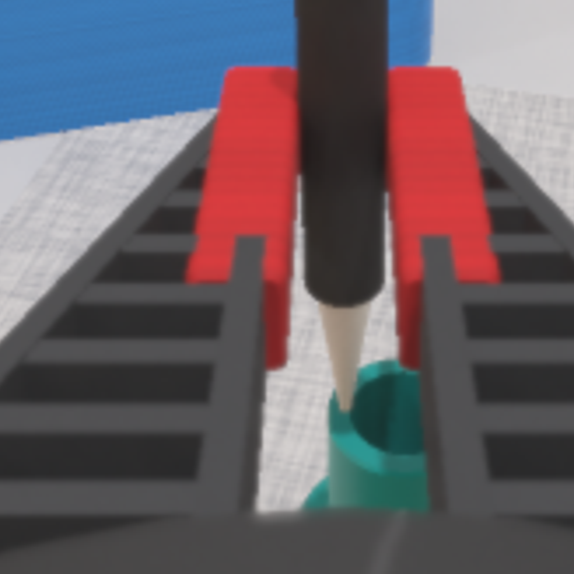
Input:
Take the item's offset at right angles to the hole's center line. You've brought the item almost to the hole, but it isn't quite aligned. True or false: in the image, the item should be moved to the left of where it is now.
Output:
False

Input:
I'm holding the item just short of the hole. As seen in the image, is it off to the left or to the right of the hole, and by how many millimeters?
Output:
To the left, 6.2 mm
